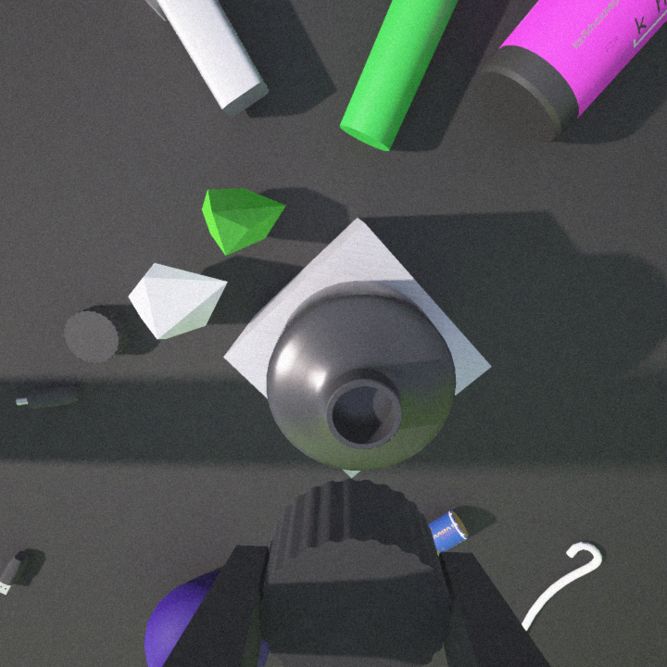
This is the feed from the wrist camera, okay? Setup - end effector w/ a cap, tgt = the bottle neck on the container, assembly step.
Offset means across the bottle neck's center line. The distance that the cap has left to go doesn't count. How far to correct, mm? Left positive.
-5.8 mm
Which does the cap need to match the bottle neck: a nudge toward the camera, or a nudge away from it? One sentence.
It needs a nudge away from the camera.
